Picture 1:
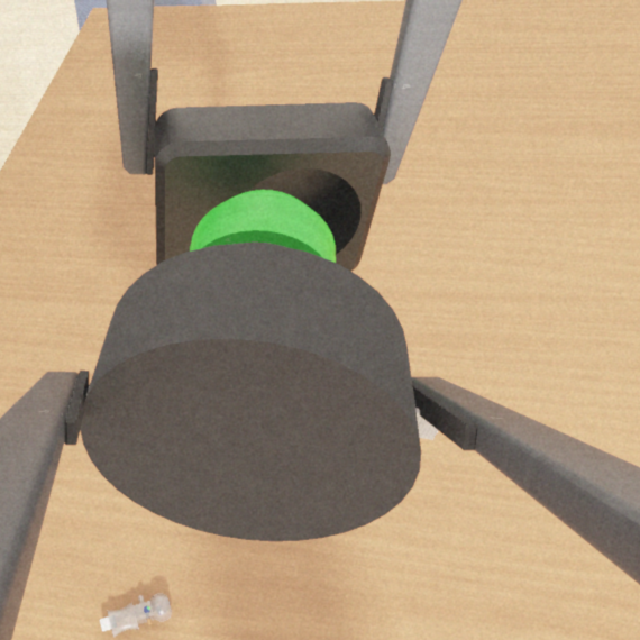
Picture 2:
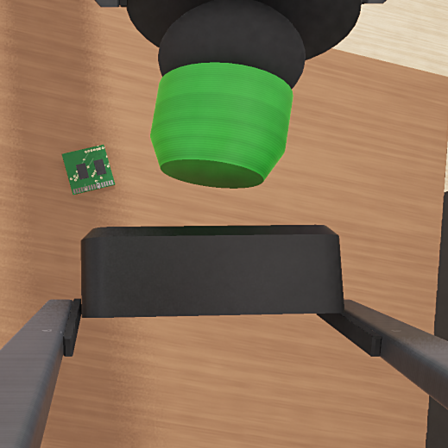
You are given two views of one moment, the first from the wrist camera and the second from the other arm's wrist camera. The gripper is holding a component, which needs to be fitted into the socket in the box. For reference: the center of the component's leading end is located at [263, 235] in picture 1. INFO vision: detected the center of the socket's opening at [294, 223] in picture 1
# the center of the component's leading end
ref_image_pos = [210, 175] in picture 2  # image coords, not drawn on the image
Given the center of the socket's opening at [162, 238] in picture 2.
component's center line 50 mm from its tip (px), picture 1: [245, 406]
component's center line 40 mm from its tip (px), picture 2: [236, 13]
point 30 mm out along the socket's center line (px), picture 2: [159, 120]
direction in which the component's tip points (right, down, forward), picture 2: [-0.17, 0.98, -0.08]
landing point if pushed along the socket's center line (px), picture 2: [213, 233]
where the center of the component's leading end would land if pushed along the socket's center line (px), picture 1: [255, 198]
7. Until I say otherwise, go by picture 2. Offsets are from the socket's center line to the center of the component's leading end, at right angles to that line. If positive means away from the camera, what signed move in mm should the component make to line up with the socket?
+5 mm
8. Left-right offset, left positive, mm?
-12 mm
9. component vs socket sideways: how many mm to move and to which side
12 mm, left
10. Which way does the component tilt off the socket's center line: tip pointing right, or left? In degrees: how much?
left, 11°
